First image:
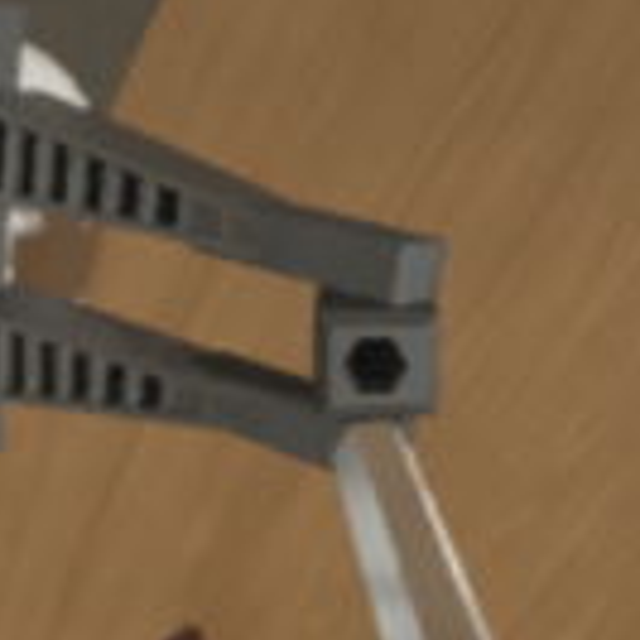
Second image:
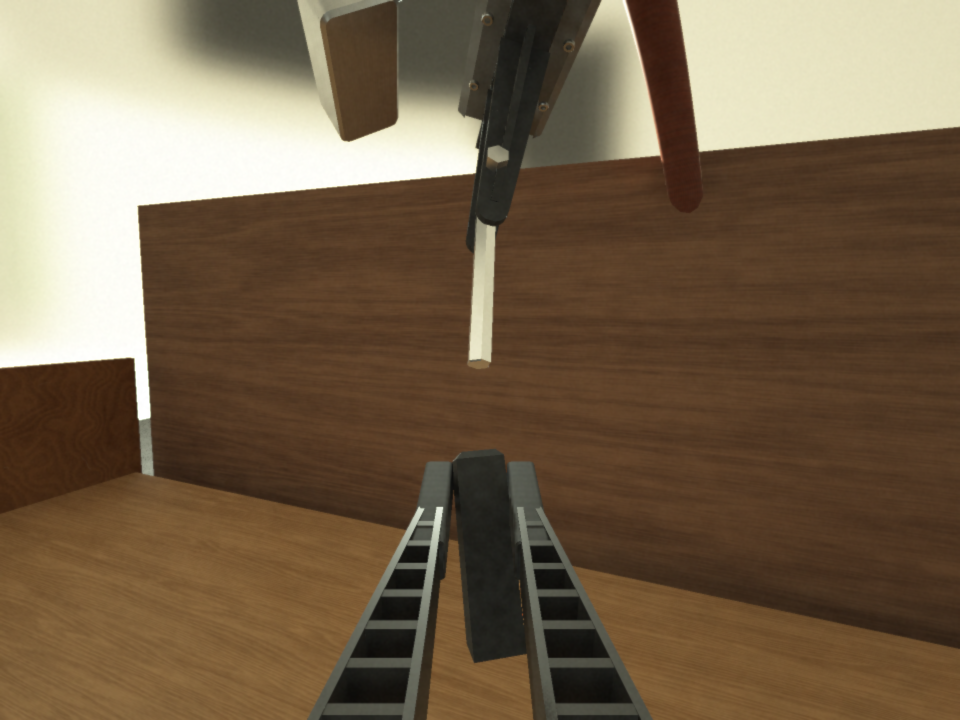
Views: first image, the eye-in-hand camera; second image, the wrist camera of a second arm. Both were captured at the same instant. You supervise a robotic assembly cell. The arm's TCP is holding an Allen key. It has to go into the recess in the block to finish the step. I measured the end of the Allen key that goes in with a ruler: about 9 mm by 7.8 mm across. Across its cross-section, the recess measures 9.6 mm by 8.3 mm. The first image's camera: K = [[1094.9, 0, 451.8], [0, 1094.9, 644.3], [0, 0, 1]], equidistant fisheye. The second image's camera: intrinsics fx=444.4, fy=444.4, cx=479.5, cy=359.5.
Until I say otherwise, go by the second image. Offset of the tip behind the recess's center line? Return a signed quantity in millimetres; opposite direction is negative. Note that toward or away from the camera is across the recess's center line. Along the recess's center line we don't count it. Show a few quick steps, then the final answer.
Tip at [479, 365], recess at [475, 452]
Gap along the axis ≈ 30.3 mm
Pushed straight in, it lands at [488, 450]
Its miss has a component of 0.2 px toward the viewer
Scale that way ≈ 0.23 px/mm
Offset = 0.2 / 0.23 = 0.9 mm
Answer: -0.9
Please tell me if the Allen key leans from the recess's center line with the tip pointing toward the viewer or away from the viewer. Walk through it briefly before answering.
Tip at [479, 365]
50 mm back along its center line: [484, 252]
If it were straight, that would be at [466, 242]
The difference has a component of 9.3 px away from the viewer
At about 1.31 px/mm, that's 9.3 / 1.31 = 7.1 mm
Its rear end leans asin(7.1 / 50) = 8° that way, so its tip points toward the viewer
Answer: Toward
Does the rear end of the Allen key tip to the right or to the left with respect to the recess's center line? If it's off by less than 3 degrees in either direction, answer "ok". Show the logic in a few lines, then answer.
Tip at [479, 365]
50 mm back along its center line: [484, 252]
If it were straight, that would be at [466, 242]
The difference has a component of 17.5 px to the right
At about 2.51 px/mm, that's 17.5 / 2.51 = 7.0 mm
Its rear end leans asin(7.0 / 50) = 8° that way, so its tip points to the left
Answer: Right
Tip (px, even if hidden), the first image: [370, 451]
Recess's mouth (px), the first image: [375, 365]
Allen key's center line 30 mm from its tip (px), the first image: [418, 588]
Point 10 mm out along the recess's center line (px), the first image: [377, 380]
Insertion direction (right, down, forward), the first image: [-0.10, -0.43, 0.90]
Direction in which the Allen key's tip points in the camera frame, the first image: [-0.21, -0.56, 0.80]
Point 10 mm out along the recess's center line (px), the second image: [472, 422]
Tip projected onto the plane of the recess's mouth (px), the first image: [364, 394]
